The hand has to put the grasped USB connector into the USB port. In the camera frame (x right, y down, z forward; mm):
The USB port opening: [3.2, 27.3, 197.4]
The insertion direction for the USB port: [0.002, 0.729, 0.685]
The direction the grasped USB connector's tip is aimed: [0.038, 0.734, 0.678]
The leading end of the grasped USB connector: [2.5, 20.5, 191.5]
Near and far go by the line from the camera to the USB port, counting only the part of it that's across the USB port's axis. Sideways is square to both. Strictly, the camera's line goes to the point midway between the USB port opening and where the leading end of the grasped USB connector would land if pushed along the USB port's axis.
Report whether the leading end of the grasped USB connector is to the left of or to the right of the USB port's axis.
left
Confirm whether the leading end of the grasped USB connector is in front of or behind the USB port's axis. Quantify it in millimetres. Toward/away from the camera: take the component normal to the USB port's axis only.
behind, 0.4 mm
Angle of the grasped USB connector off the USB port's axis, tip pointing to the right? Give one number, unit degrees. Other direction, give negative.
2.1
